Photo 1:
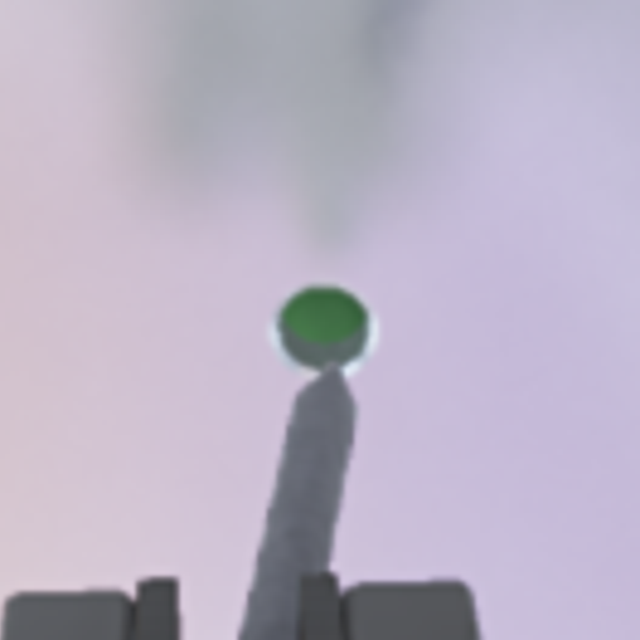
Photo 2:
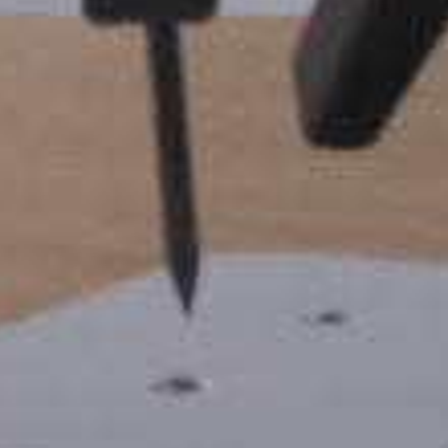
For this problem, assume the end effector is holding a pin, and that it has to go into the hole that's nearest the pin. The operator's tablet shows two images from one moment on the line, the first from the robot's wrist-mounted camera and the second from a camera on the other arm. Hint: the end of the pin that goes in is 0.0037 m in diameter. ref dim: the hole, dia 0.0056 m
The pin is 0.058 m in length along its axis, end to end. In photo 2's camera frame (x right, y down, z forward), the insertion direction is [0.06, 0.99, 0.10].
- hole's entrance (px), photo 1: (323, 331)
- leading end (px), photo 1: (334, 365)
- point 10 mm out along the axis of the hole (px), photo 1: (322, 403)
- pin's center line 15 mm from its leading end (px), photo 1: (306, 496)
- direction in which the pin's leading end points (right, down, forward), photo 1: [0.12, -0.45, 0.89]
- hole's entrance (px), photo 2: (178, 384)
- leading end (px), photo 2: (188, 316)
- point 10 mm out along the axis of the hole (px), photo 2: (175, 295)
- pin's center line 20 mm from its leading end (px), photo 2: (171, 133)
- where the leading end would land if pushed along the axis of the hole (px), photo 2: (191, 386)
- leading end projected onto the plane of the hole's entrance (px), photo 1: (335, 310)
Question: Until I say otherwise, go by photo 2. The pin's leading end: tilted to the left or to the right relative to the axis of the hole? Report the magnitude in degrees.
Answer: right, 3°
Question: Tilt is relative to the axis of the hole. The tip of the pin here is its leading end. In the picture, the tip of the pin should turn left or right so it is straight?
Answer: left
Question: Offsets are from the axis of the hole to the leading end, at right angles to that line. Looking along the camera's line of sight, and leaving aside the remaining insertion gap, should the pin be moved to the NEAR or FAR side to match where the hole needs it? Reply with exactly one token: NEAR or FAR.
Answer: FAR
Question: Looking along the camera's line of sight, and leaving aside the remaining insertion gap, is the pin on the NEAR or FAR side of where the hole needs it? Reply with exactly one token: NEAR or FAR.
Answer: NEAR
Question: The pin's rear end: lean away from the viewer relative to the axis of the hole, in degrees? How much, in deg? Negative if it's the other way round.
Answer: 5
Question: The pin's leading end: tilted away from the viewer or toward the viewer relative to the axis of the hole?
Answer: toward
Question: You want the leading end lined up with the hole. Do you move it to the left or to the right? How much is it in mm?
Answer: left, 1 mm
